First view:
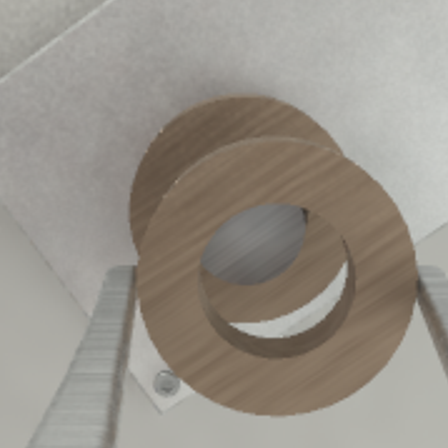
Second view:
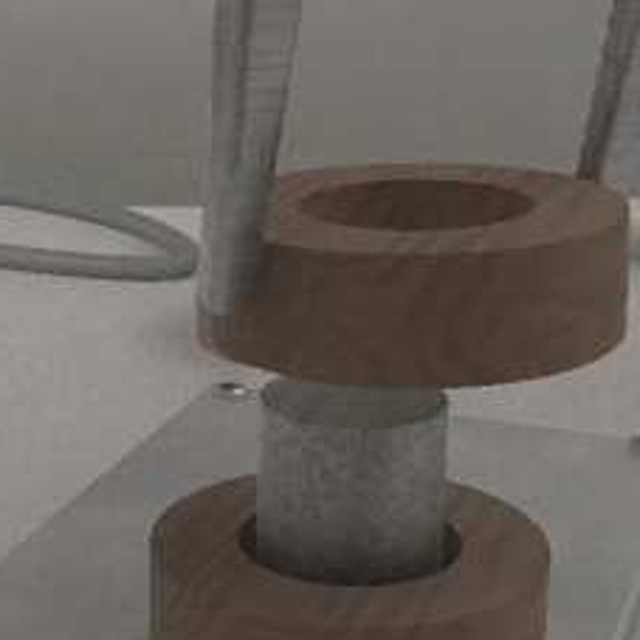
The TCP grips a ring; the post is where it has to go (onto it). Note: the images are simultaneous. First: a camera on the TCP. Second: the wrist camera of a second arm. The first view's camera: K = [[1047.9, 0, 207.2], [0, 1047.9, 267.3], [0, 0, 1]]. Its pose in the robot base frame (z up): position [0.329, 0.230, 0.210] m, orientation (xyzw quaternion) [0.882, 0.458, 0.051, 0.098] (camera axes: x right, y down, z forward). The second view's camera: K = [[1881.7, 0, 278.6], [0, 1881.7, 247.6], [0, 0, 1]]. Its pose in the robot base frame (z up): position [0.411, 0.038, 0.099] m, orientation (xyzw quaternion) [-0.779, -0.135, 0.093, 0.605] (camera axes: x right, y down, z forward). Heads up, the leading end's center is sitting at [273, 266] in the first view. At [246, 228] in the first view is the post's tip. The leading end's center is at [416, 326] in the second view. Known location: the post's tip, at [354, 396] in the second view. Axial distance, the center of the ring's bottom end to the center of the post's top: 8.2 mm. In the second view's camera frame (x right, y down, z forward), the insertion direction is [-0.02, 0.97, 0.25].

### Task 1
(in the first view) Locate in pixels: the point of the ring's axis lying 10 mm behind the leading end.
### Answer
[275, 278]
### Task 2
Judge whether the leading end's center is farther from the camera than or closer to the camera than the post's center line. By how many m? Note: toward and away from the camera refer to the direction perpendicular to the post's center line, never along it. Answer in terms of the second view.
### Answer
0.001 m closer
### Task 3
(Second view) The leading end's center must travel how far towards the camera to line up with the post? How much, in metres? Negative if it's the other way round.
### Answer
-0.001
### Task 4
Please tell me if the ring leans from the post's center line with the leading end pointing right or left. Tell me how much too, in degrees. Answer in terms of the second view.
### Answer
2° right
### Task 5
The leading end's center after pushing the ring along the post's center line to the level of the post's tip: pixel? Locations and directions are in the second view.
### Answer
[413, 402]
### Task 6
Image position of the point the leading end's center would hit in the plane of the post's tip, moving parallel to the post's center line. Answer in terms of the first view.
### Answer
[270, 256]
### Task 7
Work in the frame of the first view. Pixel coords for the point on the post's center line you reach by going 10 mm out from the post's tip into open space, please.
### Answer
[249, 240]
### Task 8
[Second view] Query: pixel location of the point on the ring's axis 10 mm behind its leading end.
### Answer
[415, 231]
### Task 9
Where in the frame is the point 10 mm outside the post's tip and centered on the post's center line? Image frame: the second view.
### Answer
[356, 304]
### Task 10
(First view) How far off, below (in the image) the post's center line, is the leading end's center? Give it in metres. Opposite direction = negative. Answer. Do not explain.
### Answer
0.005
